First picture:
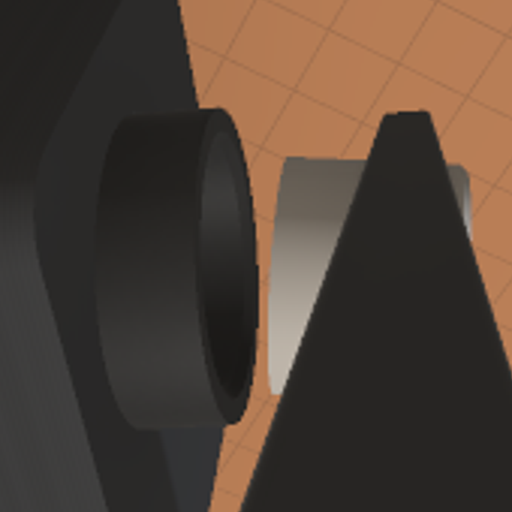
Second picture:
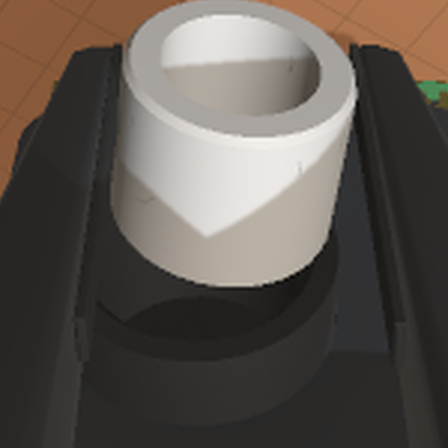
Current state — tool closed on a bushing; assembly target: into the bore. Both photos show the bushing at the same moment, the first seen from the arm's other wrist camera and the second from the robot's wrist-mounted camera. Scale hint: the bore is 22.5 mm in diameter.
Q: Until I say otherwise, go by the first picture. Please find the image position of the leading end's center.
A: x=281, y=273
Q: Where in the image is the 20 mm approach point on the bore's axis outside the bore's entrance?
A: x=444, y=249
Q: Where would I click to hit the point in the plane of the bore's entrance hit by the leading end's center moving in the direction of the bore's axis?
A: x=236, y=276
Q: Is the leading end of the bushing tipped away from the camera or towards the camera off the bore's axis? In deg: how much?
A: towards, 4°
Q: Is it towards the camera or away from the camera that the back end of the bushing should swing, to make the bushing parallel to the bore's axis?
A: towards
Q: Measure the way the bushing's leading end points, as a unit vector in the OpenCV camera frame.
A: [-1.00, -0.04, 0.06]
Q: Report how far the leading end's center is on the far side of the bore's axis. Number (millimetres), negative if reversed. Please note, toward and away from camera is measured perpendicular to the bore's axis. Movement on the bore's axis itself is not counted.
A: +2.8
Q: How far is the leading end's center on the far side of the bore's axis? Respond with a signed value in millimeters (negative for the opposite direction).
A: +2.8
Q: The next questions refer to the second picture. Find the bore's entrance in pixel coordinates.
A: x=193, y=242
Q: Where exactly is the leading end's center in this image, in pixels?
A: x=220, y=200
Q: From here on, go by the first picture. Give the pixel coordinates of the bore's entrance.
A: x=230, y=262
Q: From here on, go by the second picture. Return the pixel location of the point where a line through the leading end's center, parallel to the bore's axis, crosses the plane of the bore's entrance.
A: x=220, y=232
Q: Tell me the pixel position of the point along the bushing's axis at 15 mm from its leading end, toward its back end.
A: x=237, y=81
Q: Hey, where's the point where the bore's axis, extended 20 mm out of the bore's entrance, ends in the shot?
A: x=188, y=82
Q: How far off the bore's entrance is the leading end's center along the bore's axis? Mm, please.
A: 4.3 mm
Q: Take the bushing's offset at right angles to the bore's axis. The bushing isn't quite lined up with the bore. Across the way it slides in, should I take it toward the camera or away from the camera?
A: toward
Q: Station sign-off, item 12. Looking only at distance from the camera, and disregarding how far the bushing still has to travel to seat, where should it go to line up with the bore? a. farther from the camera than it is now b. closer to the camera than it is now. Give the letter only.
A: b
